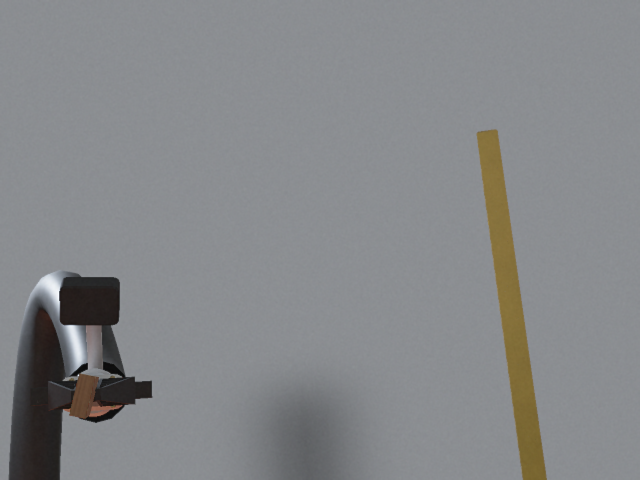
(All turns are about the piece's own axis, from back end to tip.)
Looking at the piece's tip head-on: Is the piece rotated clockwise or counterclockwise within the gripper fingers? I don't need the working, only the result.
Clockwise

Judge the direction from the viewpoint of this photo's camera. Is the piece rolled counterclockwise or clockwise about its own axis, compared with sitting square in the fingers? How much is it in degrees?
Clockwise, 15 degrees
